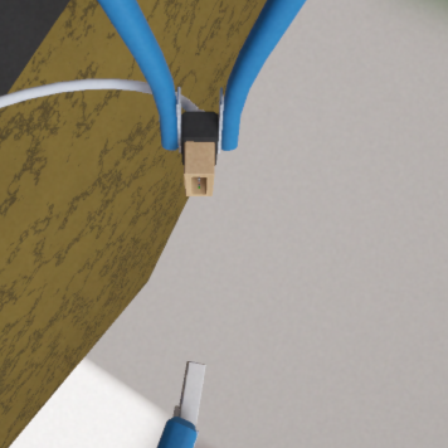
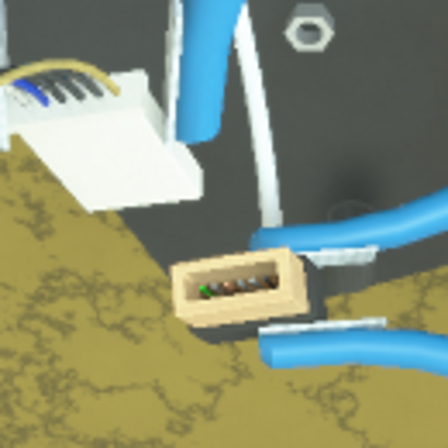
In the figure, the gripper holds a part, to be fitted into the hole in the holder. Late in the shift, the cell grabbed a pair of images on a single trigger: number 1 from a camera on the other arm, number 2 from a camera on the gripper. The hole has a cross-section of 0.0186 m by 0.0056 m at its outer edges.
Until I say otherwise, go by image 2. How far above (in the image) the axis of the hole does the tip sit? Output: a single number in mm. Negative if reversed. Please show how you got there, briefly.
Tip at [144, 190], hole at [230, 281]
Gap along the axis ≈ 57.9 mm
Pushed straight in, it lands at [248, 276]
Its miss has a component of 3.0 px up in the image
Scale that way ≈ 5.2 px/mm
Offset = 3.0 / 5.2 = 0.6 mm
Final answer: 0.6

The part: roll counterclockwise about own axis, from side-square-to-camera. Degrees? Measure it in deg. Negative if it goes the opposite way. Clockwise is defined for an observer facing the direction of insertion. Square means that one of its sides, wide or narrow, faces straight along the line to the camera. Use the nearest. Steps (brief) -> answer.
Across its tip, its midline runs from [87, 197] to [201, 183]
Square to the camera, that would run from [96, 228] to [191, 153]
So it's rolled about 36° clockwise
Final answer: -36

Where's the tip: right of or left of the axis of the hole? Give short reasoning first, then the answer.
Tip at [144, 190], hole at [230, 281]
Gap along the axis ≈ 57.9 mm
Pushed straight in, it lands at [248, 276]
Its miss has a component of 18.8 px right
Scale that way ≈ 5.15 px/mm
Offset = 18.8 / 5.15 = 3.7 mm
Final answer: right

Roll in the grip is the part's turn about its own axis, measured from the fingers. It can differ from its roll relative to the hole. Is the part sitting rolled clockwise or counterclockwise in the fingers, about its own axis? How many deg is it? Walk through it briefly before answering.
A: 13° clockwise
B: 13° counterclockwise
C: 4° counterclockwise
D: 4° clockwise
Across its tip, its midline runs from [87, 197] to [201, 183]
Square in the fingers, that would run from [87, 201] to [201, 180]
So it's rolled about 4° clockwise
Final answer: D

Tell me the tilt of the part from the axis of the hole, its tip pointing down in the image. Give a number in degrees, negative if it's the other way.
10
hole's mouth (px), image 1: [199, 186]
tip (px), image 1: [195, 362]
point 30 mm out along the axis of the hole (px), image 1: [198, 271]
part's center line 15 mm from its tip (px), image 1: [186, 418]
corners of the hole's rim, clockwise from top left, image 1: [190, 177], [207, 177], [206, 194], [191, 194]
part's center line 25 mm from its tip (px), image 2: [80, 109]
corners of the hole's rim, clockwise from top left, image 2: [182, 273], [276, 259], [279, 288], [184, 302]
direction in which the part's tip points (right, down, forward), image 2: [0.36, 0.47, 0.81]
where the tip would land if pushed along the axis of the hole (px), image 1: [198, 182]
